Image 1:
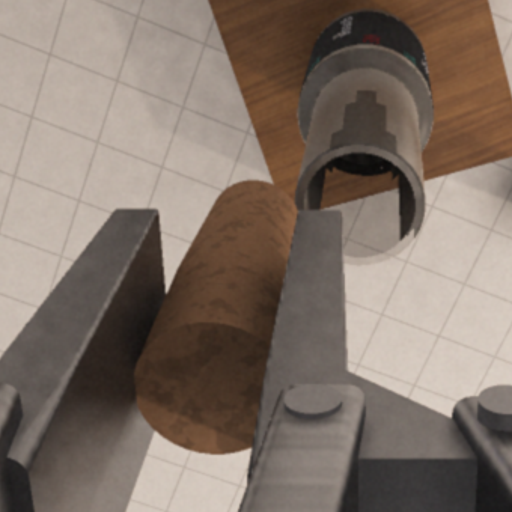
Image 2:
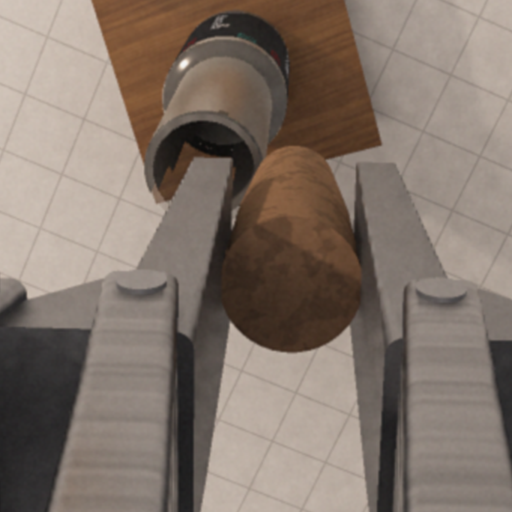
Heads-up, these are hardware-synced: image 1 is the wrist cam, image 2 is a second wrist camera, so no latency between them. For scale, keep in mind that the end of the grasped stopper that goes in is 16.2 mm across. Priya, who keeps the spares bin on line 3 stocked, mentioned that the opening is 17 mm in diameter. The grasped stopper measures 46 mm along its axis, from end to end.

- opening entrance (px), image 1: x=360, y=206
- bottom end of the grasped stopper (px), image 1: x=255, y=221
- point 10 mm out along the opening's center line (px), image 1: x=358, y=230
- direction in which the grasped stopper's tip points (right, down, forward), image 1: [-0.01, -0.47, 0.88]
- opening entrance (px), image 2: x=203, y=169
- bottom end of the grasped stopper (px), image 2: x=294, y=185
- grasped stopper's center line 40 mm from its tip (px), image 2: x=291, y=269
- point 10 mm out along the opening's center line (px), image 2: x=198, y=188
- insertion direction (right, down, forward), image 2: [0.01, -0.25, 0.97]
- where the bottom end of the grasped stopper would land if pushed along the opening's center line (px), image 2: x=294, y=172
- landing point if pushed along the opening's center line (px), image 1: x=260, y=205
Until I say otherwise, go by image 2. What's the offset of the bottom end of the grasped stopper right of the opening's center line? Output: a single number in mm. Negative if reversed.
15.0
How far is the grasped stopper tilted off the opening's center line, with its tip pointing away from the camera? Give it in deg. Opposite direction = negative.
3
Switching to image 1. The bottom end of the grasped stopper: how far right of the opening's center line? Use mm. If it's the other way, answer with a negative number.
-14.9
